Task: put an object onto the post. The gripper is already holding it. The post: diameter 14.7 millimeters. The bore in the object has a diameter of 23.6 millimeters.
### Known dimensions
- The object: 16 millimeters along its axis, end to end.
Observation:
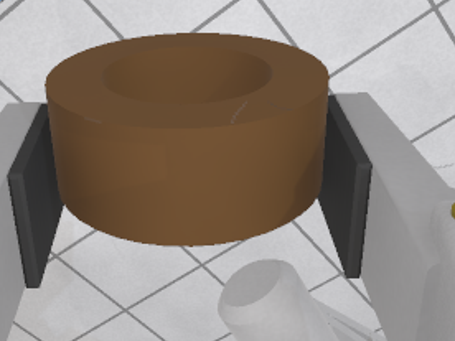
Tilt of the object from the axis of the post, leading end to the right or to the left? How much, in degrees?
27° left

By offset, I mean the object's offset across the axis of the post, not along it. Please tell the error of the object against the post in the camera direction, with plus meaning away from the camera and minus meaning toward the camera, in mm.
-1.9 mm

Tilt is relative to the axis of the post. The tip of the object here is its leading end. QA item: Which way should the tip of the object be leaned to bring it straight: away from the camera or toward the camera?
The tip should be leaned 8° toward the camera.

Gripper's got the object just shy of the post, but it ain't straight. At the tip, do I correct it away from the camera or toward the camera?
Toward

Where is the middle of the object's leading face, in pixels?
(189, 175)

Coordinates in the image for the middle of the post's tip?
(250, 282)

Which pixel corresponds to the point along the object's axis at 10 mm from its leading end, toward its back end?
(188, 113)

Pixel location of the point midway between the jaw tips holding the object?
(189, 148)

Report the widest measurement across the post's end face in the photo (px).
65

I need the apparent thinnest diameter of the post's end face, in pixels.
36

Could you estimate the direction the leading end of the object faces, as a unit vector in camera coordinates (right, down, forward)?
[0.03, 0.88, 0.47]

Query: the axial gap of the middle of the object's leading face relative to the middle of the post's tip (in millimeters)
22.9

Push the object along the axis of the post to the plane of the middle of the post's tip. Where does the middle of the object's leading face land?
(260, 284)

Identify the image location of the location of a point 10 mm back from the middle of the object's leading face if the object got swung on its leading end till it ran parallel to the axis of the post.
(155, 122)
